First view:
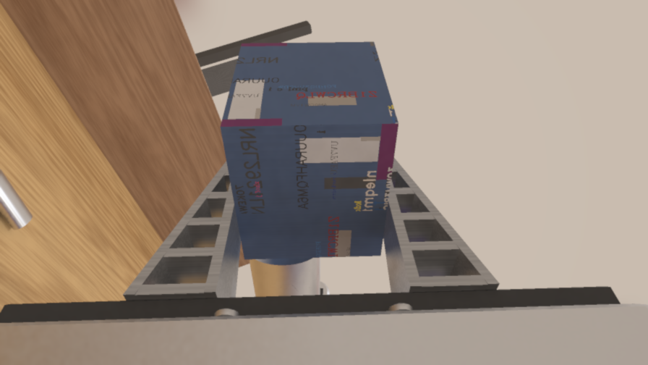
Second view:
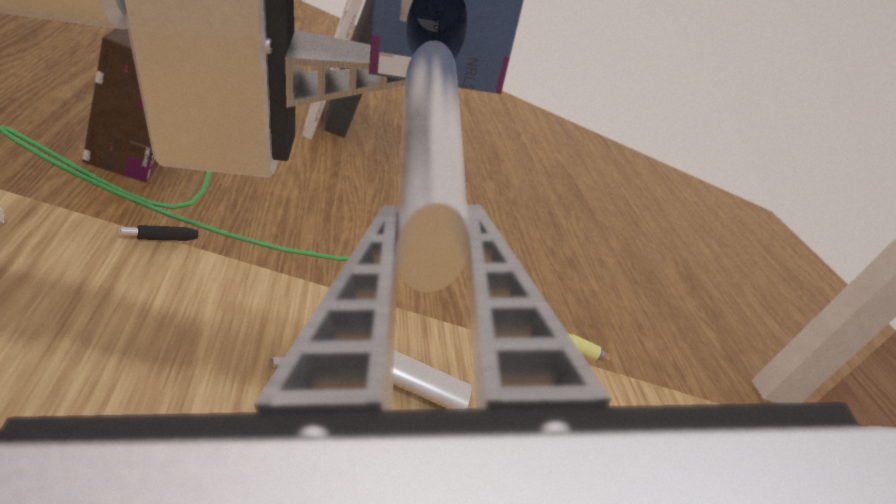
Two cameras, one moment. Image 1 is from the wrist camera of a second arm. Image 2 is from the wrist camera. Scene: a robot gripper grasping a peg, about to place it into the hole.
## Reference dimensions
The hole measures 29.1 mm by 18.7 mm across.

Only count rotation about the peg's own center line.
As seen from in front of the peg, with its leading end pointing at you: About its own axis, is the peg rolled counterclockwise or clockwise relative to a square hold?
counterclockwise

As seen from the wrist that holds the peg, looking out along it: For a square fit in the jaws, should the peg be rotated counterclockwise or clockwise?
counterclockwise
